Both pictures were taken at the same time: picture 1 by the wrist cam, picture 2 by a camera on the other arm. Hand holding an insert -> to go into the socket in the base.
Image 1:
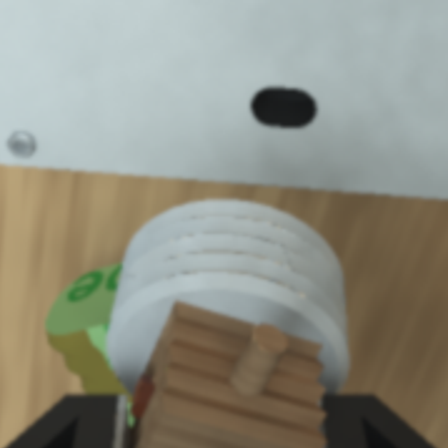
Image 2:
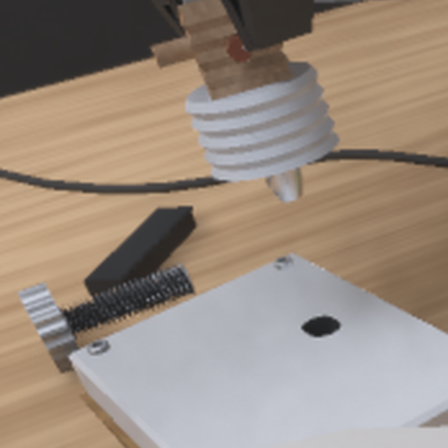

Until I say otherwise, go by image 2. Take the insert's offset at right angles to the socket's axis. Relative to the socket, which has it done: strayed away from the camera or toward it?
toward
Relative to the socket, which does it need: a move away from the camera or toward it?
away
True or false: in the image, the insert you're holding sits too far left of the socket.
False
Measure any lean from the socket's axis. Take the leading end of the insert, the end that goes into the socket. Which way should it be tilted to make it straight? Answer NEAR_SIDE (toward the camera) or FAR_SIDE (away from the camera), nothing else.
FAR_SIDE
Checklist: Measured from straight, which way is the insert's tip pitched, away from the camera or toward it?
The tip is pitched 3° toward the camera.
